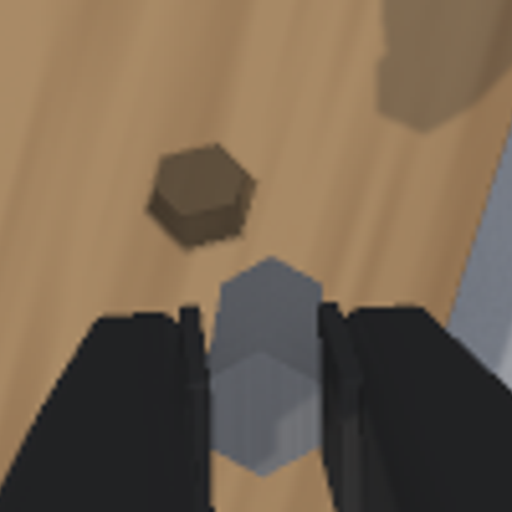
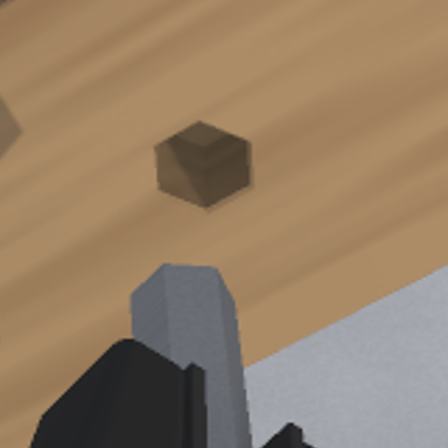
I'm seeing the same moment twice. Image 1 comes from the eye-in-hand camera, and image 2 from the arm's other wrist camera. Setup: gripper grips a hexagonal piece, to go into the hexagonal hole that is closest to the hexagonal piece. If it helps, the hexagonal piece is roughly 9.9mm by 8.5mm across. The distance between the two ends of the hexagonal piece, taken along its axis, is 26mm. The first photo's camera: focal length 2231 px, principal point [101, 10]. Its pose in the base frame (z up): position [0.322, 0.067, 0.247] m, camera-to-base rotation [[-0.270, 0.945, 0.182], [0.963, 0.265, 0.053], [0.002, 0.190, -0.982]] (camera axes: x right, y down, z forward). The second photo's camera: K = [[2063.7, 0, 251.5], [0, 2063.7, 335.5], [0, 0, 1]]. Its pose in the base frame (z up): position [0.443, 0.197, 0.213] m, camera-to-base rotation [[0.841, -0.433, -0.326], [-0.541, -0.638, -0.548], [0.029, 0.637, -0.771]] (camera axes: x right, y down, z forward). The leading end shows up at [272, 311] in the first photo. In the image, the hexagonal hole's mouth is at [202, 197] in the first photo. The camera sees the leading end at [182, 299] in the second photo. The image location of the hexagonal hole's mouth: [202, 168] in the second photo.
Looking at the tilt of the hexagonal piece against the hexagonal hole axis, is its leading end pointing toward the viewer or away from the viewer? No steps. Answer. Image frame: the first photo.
Away

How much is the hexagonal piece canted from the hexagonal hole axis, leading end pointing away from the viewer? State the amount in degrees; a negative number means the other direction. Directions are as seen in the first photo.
3

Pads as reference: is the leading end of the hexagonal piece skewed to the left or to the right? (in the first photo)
Right

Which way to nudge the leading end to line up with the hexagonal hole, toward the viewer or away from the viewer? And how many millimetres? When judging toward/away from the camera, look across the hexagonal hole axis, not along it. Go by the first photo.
Toward, 3.1 mm

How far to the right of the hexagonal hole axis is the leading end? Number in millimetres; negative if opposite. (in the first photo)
4.1

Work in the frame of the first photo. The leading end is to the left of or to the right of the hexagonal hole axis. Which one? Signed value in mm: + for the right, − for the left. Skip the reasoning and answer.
4.1

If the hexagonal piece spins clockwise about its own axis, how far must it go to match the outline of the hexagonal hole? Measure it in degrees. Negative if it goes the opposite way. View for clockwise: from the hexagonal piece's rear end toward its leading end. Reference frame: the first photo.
17

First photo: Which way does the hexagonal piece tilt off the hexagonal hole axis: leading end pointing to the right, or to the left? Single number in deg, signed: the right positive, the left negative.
6

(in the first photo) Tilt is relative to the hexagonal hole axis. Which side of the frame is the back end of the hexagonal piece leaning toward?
Left
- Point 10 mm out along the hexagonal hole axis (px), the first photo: [207, 227]
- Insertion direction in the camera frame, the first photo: [0.00, -0.19, 0.98]
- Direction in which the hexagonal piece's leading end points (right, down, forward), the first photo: [0.11, -0.16, 0.98]
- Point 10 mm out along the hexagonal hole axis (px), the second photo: [203, 225]
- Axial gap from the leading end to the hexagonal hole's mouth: 27.8 mm
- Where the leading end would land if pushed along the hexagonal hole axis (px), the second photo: [181, 130]
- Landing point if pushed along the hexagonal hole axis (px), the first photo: [250, 219]

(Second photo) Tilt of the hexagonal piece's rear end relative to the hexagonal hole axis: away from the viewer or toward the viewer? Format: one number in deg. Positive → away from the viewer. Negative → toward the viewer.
5

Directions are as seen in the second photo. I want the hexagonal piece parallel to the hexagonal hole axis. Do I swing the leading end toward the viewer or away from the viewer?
Away
